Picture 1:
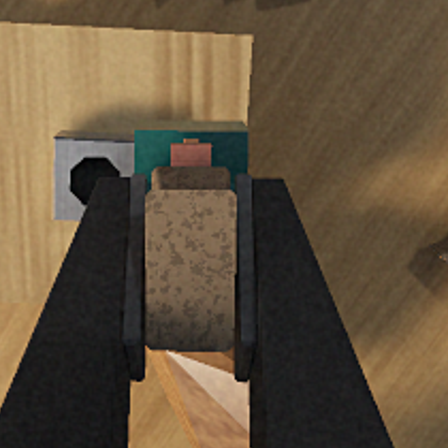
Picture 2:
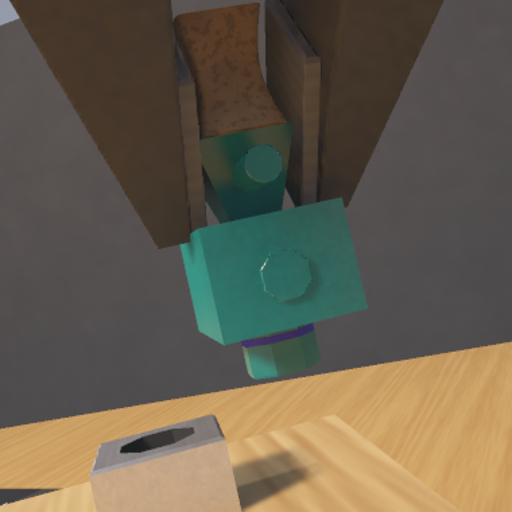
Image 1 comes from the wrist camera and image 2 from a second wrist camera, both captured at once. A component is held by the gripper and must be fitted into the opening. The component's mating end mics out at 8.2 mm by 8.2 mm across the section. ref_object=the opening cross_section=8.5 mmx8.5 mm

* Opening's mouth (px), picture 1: (95, 181)
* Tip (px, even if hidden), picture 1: (190, 192)
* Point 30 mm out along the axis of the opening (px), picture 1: (66, 227)
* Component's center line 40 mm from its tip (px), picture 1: (190, 268)
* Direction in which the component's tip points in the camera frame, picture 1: [0.01, -0.20, 0.98]
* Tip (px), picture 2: (285, 369)
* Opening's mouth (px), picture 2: (157, 439)
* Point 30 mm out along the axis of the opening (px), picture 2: (102, 183)
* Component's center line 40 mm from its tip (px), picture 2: (211, 43)
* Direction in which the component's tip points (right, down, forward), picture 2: [0.22, 0.97, -0.07]
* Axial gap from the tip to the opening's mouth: 4.1 mm
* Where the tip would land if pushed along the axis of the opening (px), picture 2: (292, 403)
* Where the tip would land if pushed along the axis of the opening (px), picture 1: (190, 187)
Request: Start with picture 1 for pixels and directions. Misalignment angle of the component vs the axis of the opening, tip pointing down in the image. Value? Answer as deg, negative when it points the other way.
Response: 0
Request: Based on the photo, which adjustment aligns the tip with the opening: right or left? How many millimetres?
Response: Left, 16.0 mm
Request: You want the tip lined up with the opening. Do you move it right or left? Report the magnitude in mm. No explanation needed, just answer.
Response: Left, 16.0 mm
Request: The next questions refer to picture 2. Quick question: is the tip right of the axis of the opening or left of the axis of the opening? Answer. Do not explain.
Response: Right
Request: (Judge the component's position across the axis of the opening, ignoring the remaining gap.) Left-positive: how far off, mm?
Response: -16.0 mm
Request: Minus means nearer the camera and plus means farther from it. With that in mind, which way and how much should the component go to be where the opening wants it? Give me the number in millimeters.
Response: -0.7 mm
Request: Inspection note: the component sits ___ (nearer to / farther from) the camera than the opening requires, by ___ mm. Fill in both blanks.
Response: Farther from, 0.7 mm
